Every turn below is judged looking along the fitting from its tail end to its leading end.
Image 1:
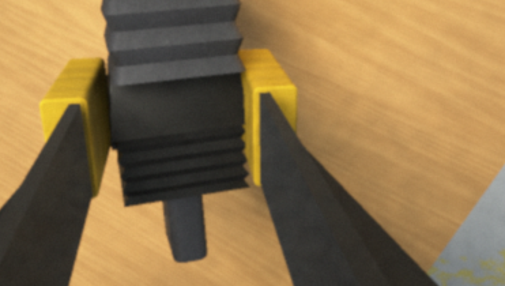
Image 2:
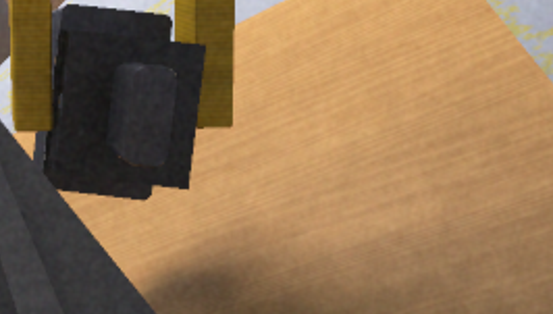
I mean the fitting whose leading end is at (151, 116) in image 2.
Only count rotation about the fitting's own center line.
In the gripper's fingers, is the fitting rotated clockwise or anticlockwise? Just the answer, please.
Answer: Anticlockwise
